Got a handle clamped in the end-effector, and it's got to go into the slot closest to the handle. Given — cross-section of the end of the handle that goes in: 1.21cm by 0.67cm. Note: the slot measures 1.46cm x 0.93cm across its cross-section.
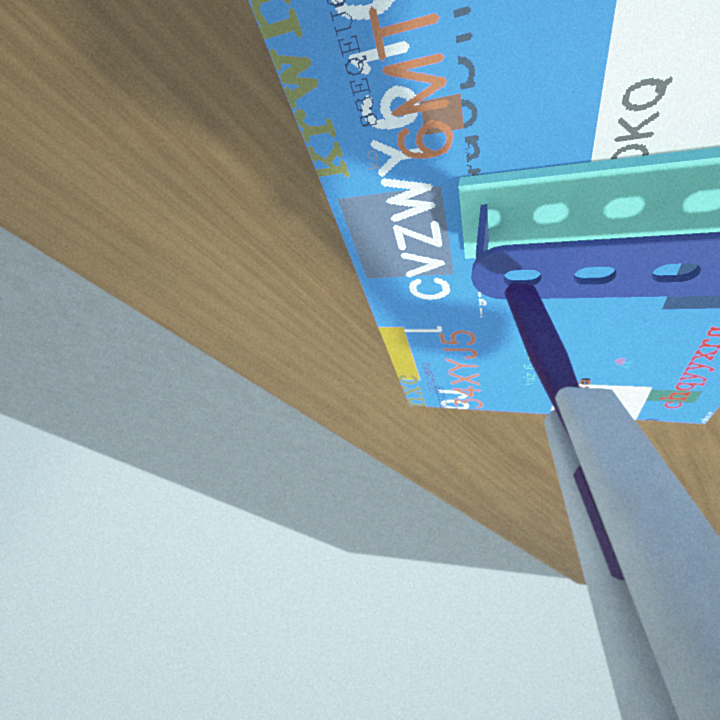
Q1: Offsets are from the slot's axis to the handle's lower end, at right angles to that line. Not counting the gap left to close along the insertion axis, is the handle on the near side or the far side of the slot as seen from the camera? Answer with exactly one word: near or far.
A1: near
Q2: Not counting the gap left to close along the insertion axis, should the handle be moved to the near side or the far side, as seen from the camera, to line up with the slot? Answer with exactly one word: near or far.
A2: far
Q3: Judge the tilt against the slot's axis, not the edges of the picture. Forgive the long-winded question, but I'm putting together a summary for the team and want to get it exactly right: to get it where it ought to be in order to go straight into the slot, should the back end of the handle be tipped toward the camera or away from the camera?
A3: Away
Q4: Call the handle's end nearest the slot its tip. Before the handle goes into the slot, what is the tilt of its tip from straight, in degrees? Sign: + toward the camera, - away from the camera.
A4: -11°
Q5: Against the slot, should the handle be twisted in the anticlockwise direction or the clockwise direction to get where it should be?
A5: anticlockwise
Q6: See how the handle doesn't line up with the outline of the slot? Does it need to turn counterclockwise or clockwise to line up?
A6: counterclockwise
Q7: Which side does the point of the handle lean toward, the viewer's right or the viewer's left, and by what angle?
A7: The viewer's left, 14°
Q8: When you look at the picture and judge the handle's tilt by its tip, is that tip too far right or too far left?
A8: The tip is too far left.
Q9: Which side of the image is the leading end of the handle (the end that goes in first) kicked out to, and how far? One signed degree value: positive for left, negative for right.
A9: 14°
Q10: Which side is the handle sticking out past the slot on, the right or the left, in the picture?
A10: left
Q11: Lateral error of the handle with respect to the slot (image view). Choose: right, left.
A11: Left
